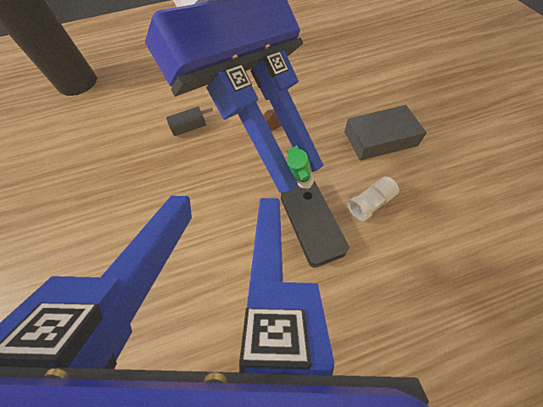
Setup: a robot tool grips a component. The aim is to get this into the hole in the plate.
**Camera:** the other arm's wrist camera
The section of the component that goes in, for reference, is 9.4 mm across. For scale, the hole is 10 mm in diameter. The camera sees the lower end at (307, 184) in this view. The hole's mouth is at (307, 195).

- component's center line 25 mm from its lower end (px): (303, 175)
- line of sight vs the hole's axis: 29°
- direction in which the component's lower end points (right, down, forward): [0.25, 0.29, 0.93]
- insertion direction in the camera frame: [0.05, 0.49, 0.87]
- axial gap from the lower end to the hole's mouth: 19.4 mm
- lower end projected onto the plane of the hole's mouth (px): (305, 194)
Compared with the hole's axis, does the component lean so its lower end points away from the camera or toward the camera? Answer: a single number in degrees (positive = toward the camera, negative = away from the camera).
-14
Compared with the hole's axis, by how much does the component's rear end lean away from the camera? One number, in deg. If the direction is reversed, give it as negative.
-14
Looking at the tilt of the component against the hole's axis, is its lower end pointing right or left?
right
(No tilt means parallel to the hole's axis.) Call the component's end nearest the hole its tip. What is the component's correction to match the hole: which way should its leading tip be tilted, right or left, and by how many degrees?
Left, 9 degrees
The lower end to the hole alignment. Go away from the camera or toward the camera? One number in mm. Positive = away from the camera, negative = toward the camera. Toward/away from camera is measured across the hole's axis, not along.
-1.6
